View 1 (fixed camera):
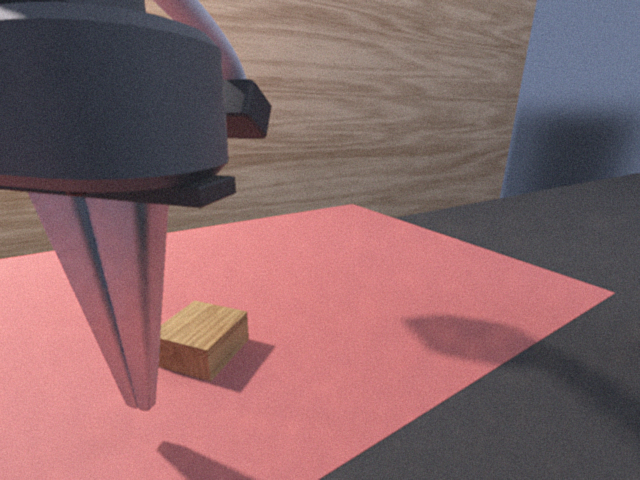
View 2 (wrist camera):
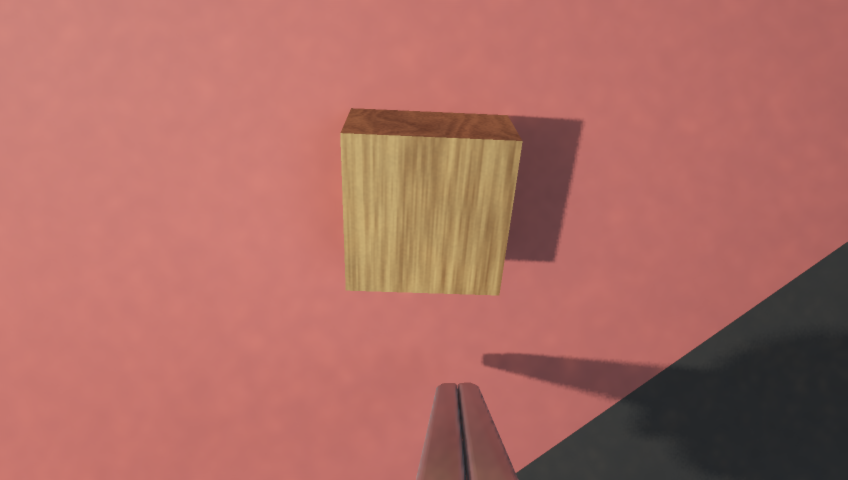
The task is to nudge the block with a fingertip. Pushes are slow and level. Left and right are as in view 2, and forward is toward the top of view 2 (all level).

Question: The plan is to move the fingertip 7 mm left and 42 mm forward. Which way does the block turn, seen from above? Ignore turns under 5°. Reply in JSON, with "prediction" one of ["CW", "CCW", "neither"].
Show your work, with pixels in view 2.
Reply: The push goes from (457, 388) to (435, 263).
In view 2, it goes mostly up.
The center of mass is at (426, 203). Projected to the push's height, it's at (426, 213).
The push's line passes through the center of mass.
Pushing up, through the center of mass, slides it with almost no turn.
Answer: {"prediction": "neither"}
